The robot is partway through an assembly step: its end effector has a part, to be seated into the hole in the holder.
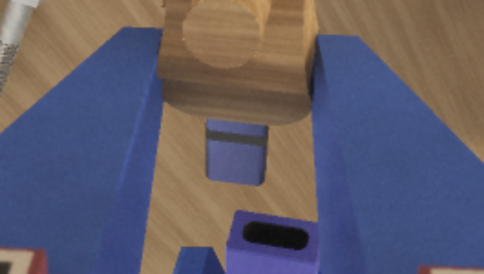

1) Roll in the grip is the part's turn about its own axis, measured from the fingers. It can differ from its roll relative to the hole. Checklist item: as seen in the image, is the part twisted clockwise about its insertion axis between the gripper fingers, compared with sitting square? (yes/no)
Yes
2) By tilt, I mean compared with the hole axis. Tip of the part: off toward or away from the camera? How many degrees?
Toward, 7°
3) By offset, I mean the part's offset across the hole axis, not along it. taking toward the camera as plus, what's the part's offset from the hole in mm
-4 mm
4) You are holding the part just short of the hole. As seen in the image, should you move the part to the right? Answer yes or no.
Yes
